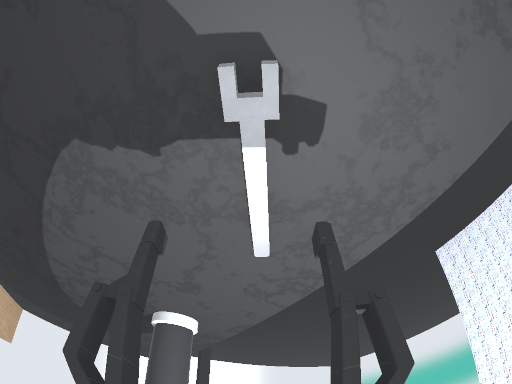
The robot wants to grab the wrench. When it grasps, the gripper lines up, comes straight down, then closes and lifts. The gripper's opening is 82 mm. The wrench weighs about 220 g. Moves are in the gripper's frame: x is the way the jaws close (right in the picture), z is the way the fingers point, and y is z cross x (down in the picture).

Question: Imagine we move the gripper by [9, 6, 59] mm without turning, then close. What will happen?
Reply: It's held firmly, and lifts cleanly.
